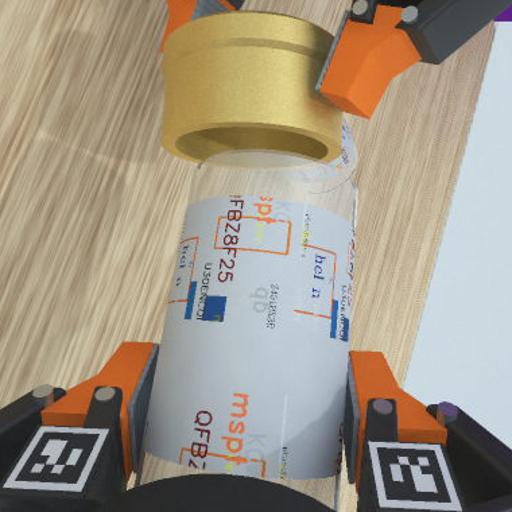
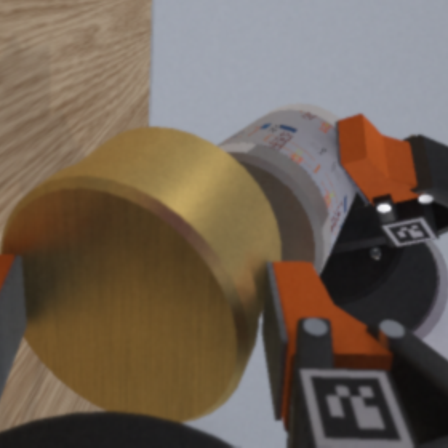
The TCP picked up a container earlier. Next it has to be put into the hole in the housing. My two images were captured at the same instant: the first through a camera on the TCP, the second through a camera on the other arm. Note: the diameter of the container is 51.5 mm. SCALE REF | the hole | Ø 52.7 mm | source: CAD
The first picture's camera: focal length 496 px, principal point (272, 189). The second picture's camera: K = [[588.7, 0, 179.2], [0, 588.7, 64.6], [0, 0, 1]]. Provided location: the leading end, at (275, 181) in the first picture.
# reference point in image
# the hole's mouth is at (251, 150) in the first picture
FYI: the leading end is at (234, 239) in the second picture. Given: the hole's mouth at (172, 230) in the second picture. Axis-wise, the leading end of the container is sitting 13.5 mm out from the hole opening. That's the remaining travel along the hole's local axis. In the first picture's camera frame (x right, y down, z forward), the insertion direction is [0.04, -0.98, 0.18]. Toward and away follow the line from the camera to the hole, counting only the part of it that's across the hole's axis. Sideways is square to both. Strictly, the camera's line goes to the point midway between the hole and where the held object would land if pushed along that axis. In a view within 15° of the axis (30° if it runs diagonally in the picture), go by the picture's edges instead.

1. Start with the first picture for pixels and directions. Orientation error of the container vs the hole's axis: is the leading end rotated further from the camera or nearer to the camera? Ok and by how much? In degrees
Further, 10°

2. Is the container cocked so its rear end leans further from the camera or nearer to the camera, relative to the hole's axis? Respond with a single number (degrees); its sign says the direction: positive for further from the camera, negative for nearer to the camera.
-10

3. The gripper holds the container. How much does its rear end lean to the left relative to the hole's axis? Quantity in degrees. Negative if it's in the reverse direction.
+5

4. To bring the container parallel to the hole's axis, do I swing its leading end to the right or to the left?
Left

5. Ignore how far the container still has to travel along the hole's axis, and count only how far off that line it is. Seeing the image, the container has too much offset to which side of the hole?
The right

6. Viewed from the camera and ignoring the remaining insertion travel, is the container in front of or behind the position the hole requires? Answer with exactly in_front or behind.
in_front

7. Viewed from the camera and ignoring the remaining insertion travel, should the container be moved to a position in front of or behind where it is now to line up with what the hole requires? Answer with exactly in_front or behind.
behind
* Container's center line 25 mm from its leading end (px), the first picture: (265, 259)
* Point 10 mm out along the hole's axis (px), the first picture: (250, 178)
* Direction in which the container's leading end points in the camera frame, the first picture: [0.12, -0.93, 0.35]
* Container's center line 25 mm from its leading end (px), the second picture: (258, 211)
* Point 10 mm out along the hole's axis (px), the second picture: (186, 212)
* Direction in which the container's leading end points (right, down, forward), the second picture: [-0.40, 0.09, -0.91]
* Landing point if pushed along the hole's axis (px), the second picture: (218, 265)
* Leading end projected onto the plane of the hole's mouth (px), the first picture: (276, 140)

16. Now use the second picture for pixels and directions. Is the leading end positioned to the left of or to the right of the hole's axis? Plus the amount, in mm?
Right, 16 mm

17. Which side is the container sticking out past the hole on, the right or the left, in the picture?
right
